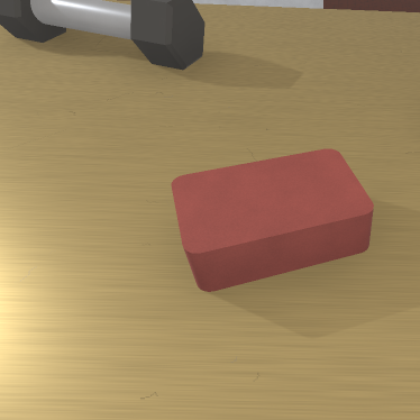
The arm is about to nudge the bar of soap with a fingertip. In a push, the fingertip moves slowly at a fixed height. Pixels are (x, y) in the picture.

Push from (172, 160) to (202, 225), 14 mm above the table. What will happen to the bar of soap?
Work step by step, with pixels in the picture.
In the picture, it goes mostly down.
The center of mass is at (273, 214).
The push's line passes left of the center of mass.
Pushing down, left of the center of mass, turns it counterclockwise.
Answer: It slides, and turns counterclockwise by about 30° (seen from above).
